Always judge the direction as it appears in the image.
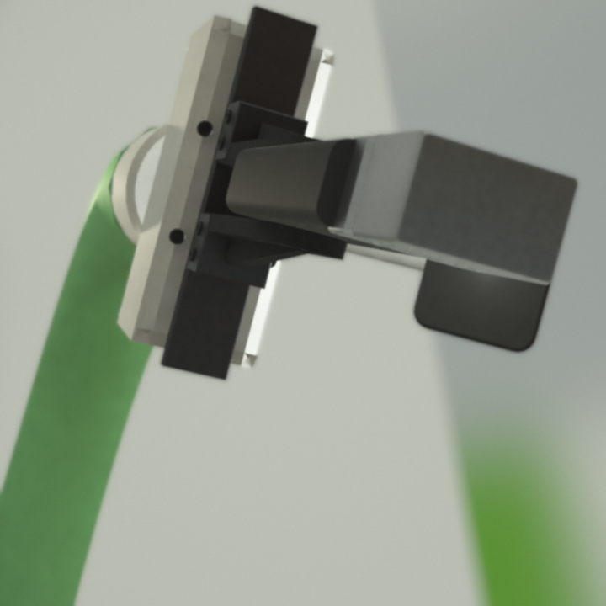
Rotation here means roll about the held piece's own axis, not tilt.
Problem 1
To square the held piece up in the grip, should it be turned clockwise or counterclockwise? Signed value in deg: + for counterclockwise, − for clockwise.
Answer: 0.0
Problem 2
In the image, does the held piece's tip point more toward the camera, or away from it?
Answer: Toward
